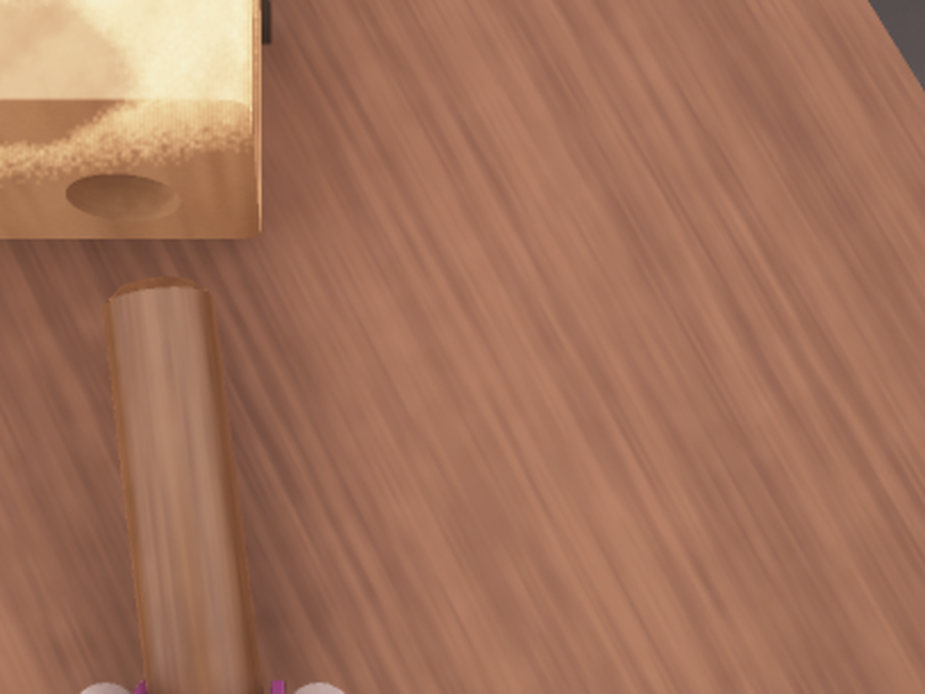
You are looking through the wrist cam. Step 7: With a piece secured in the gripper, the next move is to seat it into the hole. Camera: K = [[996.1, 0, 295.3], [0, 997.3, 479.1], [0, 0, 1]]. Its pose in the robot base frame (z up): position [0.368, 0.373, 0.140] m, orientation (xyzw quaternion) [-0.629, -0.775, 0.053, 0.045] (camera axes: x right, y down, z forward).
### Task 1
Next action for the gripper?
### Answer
Swing the piece's back end 7.7 deg left, pivoting on its leading end. Shift the piece 4.6 mm left and 2.2 mm to the far side. Then push it straight in.
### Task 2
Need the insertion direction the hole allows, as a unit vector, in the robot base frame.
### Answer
[-0.98, -0.21, 0.00]
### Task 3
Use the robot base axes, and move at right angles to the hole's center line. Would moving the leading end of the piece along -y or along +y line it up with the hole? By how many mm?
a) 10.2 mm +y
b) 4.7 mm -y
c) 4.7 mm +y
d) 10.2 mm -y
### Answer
b
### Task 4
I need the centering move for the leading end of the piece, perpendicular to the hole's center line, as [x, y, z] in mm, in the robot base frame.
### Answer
[1.0, -4.7, -1.5]
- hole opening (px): (123, 198)
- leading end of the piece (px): (157, 289)
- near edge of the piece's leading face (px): (158, 277)
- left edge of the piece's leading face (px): (117, 292)
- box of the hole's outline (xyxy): [65, 174, 180, 221]
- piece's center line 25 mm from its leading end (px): (180, 482)
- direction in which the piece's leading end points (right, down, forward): [-0.13, -0.99, 0.10]
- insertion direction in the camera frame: [0.00, -0.99, 0.14]
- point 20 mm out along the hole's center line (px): (119, 347)
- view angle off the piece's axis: 72.7 deg
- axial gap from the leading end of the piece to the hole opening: 12.9 mm
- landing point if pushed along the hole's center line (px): (158, 194)
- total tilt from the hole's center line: 7.8 deg
